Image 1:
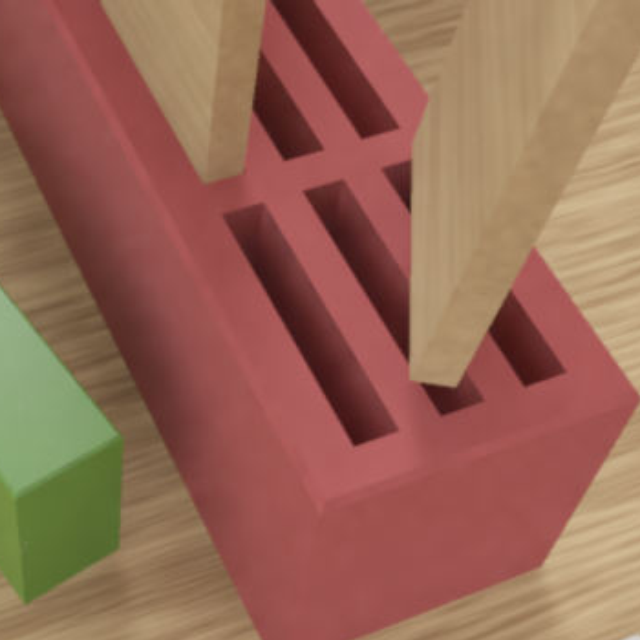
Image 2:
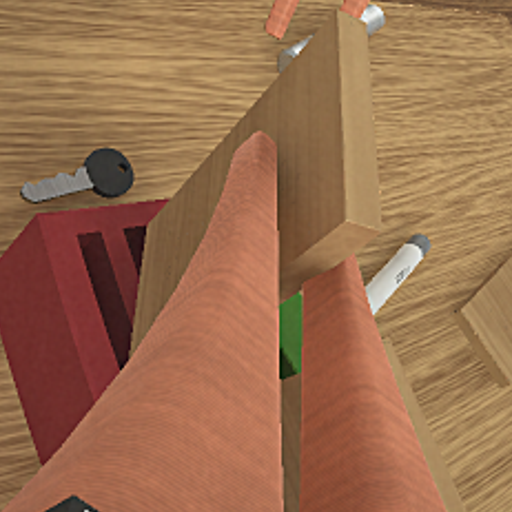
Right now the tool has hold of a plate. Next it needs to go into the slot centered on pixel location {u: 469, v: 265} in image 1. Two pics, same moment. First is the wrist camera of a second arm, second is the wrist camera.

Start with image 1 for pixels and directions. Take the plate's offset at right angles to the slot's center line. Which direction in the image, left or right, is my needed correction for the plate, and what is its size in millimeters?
Right, 5.7 mm
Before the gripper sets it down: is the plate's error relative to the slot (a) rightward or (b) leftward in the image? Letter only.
b
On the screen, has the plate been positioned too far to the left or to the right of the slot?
It has been positioned too far to the left.
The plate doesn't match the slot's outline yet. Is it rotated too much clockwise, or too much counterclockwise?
It's rotated too much clockwise.
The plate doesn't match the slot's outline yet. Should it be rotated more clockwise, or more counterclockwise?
It should be rotated more counterclockwise.
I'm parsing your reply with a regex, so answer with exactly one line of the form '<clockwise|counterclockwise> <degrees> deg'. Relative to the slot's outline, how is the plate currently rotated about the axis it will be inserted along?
clockwise 28.5 deg
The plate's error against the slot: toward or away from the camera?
Toward
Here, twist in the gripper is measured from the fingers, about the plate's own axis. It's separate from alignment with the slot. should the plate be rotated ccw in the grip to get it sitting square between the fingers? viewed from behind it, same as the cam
no
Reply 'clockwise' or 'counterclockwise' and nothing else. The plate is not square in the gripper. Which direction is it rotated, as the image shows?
counterclockwise
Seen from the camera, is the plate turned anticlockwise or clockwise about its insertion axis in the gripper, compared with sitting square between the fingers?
Anticlockwise
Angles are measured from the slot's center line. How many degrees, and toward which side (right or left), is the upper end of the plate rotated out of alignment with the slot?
4.5° to the right
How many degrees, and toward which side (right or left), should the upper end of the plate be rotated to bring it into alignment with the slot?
4.5° to the left
